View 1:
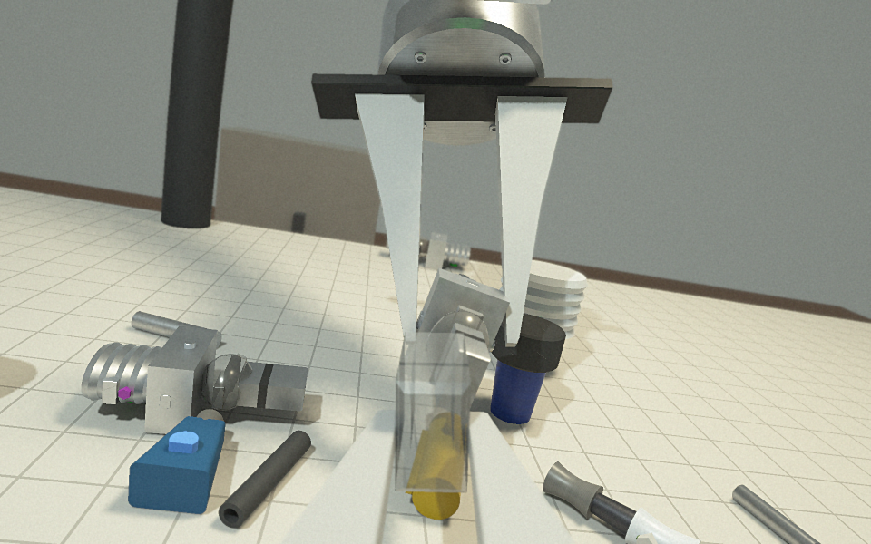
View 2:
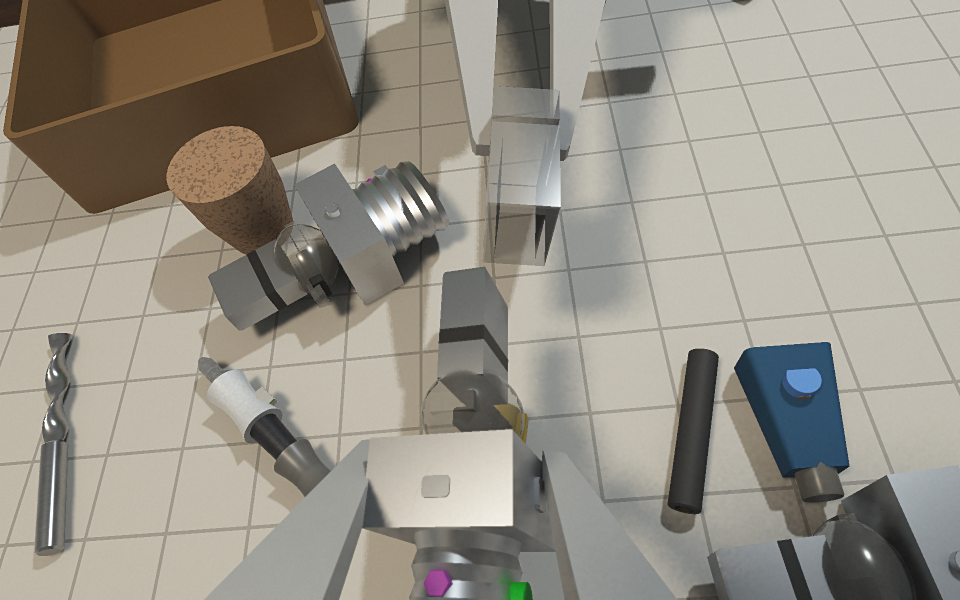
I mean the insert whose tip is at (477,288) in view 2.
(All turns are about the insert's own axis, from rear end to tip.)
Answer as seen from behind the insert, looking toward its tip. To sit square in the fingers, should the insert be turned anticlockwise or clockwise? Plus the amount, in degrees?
clockwise, 19°
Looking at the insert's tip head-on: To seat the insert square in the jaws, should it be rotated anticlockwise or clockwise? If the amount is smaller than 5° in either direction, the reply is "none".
anticlockwise
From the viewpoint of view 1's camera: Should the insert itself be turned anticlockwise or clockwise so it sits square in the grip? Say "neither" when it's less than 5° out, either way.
anticlockwise
